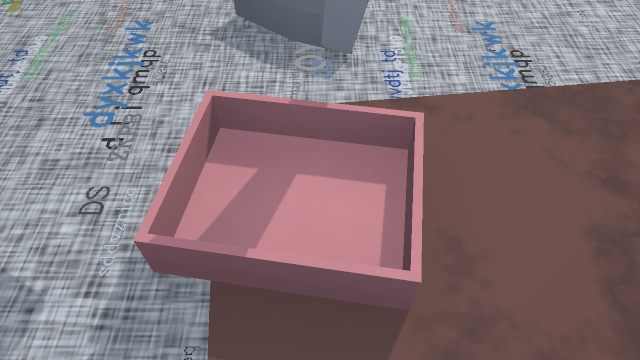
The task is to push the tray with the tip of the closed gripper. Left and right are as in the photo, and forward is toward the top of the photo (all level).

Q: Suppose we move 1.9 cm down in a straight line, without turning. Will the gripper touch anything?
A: No.
